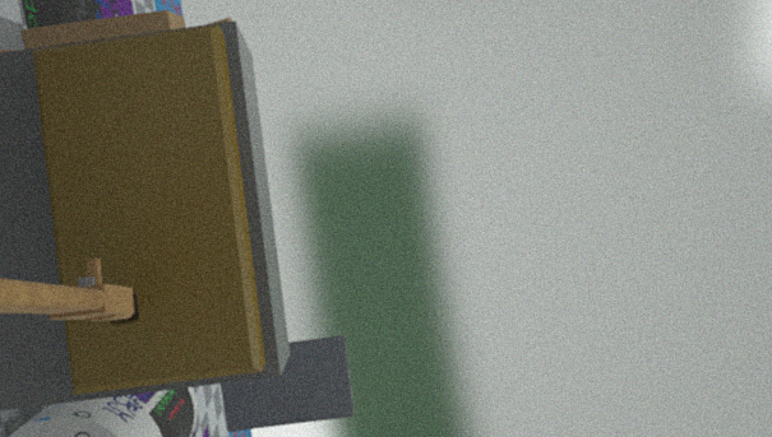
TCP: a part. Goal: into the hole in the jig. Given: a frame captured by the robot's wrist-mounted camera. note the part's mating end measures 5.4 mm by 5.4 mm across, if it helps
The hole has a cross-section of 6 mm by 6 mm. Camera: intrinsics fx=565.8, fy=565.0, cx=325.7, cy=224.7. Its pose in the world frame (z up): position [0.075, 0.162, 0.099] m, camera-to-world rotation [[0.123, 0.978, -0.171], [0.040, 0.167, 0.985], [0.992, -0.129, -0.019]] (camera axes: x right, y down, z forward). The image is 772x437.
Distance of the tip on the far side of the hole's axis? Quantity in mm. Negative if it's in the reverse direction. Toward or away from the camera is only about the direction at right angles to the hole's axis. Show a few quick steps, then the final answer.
Tip at (118, 304), hole at (121, 307)
Gap along the axis ≈ 5.3 mm
Pushed straight in, it lands at (129, 300)
Its miss has a component of 10.1 px to the near side
Scale that way ≈ 5.34 px/mm
Offset = 10.1 / 5.34 = 1.9 mm
So: -1.9
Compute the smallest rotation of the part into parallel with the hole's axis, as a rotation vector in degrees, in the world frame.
[2, 0, 8]
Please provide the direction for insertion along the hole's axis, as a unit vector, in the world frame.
[-0.15, 0.99, 0.00]
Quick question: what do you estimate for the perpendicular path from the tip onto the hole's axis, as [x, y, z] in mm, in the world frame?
[1.1, 0.2, -1.7]
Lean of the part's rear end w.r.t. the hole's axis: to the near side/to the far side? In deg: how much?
Near side, 4°
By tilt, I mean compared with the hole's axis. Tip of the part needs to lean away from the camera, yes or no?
No
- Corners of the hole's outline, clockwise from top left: (103, 293), (135, 289), (139, 321), (107, 325)
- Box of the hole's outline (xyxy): [103, 289, 139, 325]
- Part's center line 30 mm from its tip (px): (32, 299)
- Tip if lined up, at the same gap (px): (110, 311)
